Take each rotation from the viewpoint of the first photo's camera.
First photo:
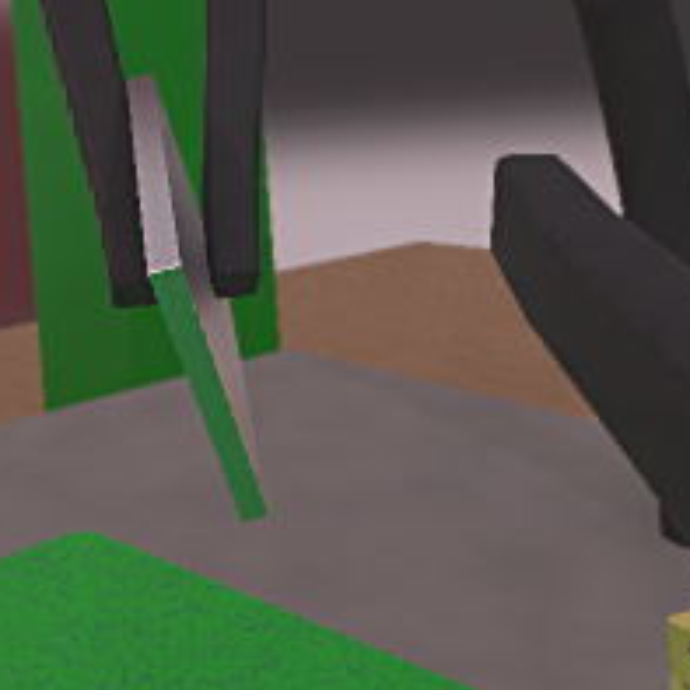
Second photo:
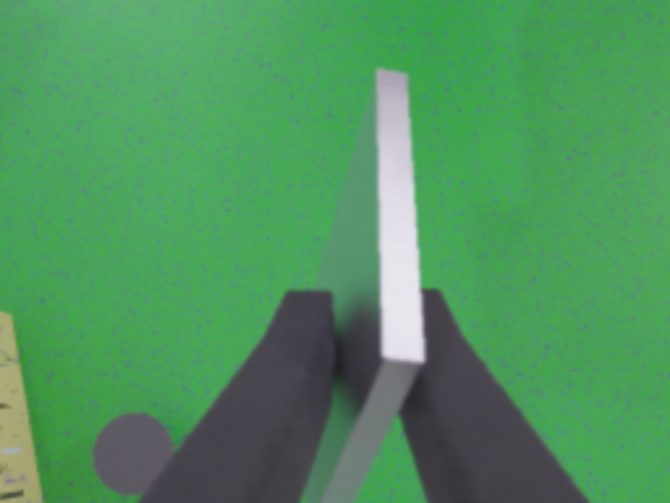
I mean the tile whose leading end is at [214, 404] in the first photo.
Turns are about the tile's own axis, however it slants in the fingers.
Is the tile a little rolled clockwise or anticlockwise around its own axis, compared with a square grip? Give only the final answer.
Anticlockwise
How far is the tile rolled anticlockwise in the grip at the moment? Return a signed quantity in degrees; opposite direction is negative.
13
